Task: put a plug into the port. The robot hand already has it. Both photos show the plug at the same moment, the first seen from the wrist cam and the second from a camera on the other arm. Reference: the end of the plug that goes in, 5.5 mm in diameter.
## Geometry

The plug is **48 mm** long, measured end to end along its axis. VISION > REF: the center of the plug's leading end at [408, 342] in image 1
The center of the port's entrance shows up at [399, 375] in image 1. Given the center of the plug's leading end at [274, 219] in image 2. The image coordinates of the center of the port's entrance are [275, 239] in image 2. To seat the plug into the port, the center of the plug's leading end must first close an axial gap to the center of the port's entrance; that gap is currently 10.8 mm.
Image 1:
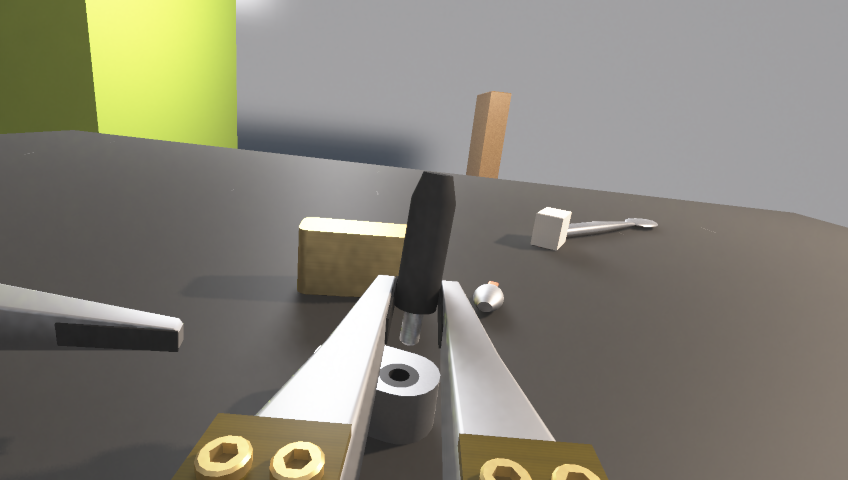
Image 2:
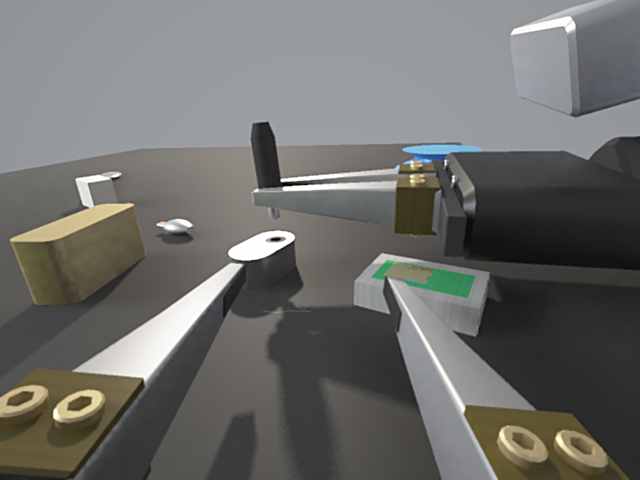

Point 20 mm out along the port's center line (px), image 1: [406, 312]
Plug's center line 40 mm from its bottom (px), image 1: [433, 202]
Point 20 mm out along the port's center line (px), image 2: [272, 202]
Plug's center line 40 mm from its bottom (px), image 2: [263, 138]
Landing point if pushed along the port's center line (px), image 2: [276, 238]
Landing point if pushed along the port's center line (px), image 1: [404, 375]

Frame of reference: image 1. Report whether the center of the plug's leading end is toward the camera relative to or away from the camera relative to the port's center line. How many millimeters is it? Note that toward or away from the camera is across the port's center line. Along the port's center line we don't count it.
0 mm

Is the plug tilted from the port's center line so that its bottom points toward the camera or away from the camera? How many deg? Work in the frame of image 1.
Toward, 5 degrees

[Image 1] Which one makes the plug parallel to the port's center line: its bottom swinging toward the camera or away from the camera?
Away

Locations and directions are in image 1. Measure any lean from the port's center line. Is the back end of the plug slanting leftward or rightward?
It slants rightward.

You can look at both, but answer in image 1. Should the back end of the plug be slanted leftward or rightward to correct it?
It should be slanted leftward.

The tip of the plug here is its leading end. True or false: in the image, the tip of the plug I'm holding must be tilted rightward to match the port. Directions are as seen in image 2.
False

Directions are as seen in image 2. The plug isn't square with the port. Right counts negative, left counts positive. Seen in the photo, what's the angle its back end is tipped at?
3°
